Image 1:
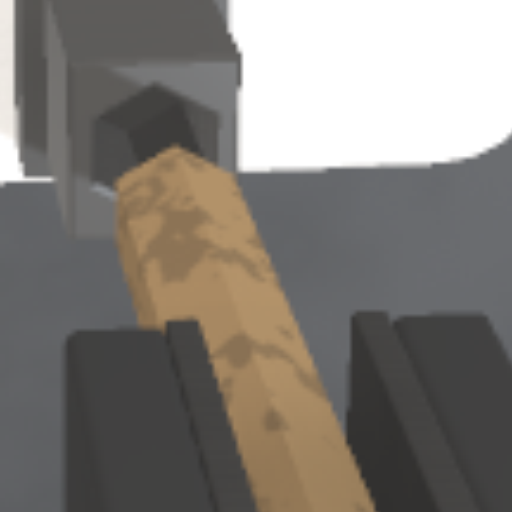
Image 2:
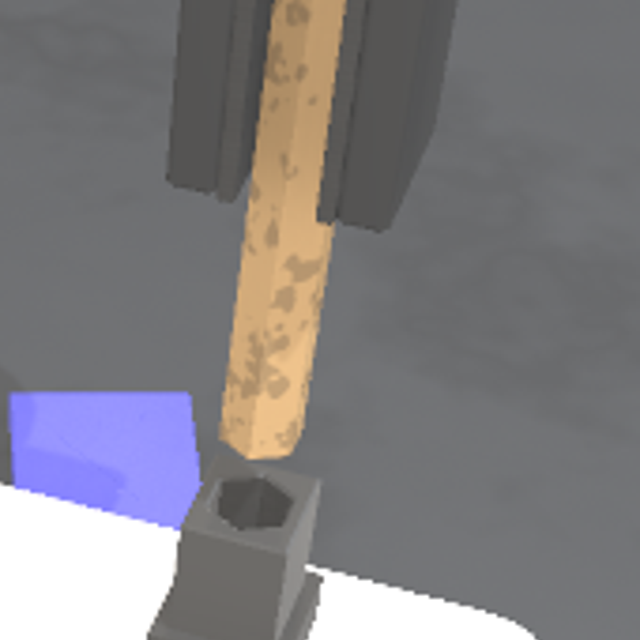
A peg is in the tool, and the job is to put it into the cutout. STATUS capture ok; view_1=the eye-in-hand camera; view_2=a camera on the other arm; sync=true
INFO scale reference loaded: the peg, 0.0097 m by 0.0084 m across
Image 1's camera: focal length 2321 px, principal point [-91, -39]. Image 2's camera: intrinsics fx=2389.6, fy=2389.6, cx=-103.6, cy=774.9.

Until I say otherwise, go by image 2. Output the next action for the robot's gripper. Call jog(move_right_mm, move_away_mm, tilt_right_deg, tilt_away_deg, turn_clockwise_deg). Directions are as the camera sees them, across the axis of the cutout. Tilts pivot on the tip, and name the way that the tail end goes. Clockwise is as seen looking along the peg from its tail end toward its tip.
jog(0.1, 0.0, 0, 0, 0)
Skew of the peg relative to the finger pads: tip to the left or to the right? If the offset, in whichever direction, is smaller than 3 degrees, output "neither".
neither
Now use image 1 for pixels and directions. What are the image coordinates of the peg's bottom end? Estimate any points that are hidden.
[173, 205]
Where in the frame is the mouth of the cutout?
[154, 150]
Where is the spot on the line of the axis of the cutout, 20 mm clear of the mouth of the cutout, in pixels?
[196, 270]
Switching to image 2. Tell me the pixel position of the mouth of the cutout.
[251, 501]
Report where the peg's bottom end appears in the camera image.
[260, 437]
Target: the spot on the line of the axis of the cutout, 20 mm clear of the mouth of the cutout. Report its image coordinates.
[270, 364]
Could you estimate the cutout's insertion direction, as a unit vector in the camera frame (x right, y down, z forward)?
[0.00, 0.68, 0.73]
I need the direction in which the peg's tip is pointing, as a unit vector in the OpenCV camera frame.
[0.00, 0.68, 0.73]
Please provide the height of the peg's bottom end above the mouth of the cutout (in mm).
9.7 mm
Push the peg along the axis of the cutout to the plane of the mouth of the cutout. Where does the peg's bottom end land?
[251, 501]
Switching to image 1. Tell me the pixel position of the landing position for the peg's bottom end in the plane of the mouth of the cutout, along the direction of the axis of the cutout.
[153, 151]
